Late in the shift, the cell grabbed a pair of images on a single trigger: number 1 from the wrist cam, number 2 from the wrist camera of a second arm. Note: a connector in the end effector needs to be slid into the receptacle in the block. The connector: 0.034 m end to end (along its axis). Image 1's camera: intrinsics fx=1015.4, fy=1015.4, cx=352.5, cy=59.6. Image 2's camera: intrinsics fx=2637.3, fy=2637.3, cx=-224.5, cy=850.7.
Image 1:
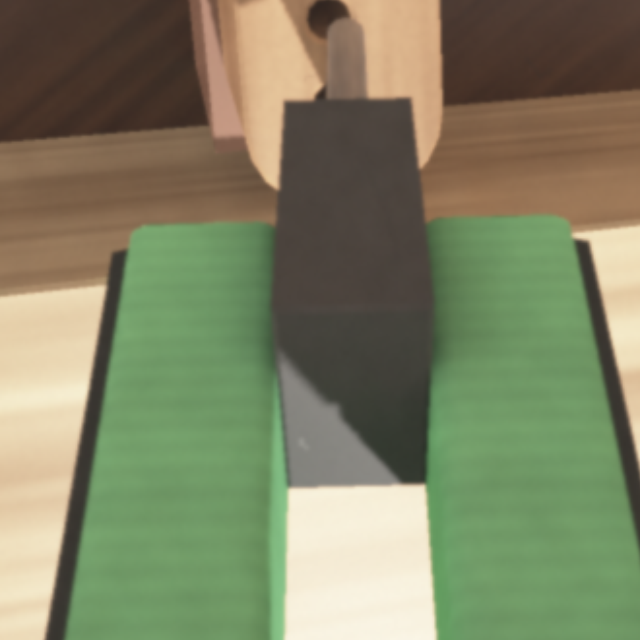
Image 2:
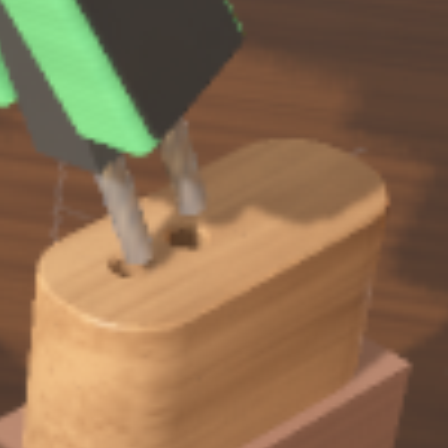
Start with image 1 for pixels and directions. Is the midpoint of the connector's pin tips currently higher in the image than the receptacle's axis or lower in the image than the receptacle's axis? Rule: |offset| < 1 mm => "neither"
neither

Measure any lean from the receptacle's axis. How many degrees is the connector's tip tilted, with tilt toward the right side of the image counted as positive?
10°

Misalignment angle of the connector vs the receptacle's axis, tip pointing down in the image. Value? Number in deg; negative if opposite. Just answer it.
-18

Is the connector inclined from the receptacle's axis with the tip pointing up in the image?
yes

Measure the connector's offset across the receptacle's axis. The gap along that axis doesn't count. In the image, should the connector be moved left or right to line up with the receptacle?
Left
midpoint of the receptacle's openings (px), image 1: [332, 62]
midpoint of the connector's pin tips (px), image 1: [347, 72]
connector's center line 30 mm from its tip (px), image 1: [353, 347]
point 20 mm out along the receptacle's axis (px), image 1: [385, 140]
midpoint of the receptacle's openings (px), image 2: [159, 250]
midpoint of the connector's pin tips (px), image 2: [167, 229]
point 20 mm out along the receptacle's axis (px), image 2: [181, 74]
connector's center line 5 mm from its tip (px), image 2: [154, 191]
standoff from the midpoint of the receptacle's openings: 2.9 mm
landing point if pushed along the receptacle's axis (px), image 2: [164, 254]
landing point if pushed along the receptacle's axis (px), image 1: [340, 63]

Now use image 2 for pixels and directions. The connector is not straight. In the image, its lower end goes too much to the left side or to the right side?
right
